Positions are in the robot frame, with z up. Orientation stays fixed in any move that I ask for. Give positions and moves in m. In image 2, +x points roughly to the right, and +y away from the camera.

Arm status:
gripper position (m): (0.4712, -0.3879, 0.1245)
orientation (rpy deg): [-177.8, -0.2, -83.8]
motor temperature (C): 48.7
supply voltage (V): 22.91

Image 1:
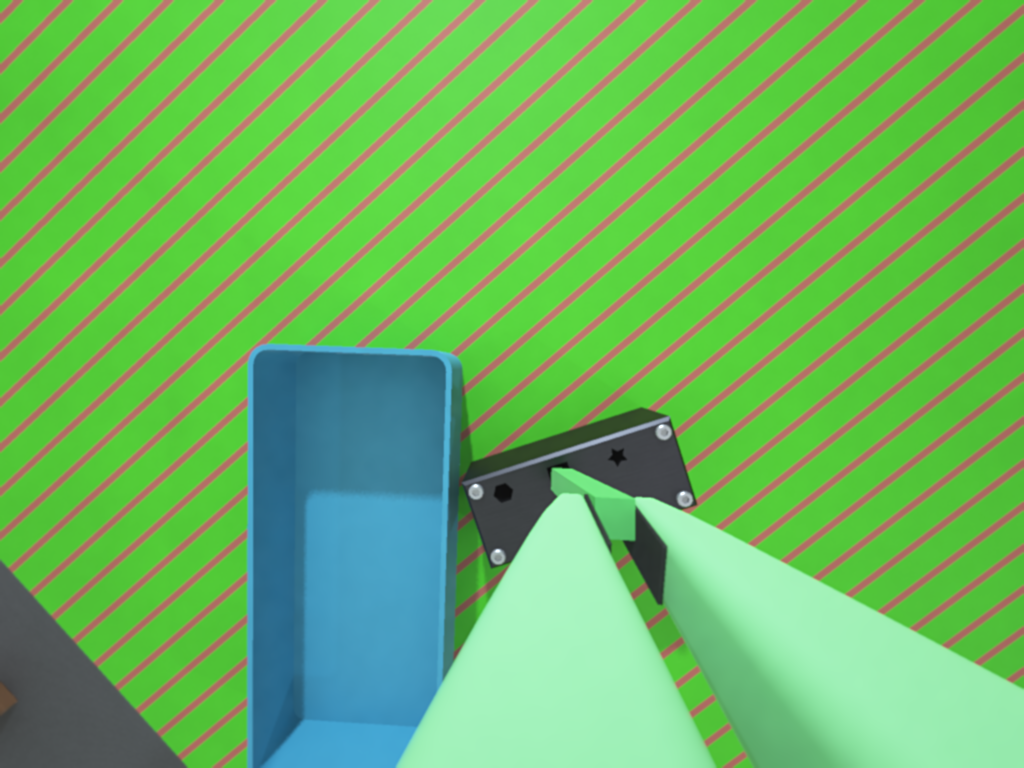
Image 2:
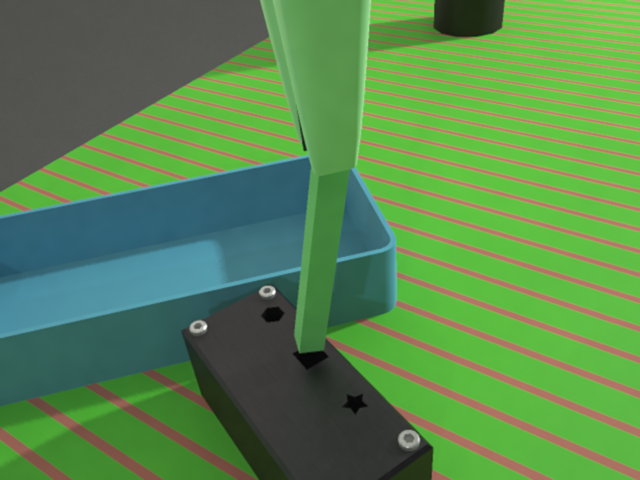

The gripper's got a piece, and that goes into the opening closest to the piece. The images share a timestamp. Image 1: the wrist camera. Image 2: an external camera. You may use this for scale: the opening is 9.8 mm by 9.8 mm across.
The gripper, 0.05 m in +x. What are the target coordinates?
(0.5212, -0.3879, 0.1245)
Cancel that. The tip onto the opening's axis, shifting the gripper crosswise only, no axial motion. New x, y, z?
(0.4712, -0.3879, 0.1245)
